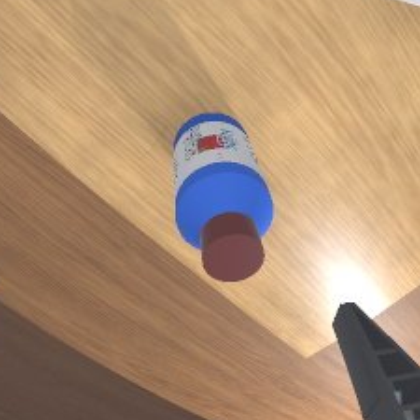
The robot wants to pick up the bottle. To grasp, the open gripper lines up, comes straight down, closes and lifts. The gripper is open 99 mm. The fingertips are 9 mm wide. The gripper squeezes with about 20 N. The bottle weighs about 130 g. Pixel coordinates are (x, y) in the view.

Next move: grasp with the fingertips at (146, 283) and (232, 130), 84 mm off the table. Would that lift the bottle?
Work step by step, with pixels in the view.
Way in: clear.
The fingers overlap it by 7 mm from their tips.
They meet a corner or a slope.
That's too steep for friction to hold.
Answer: No
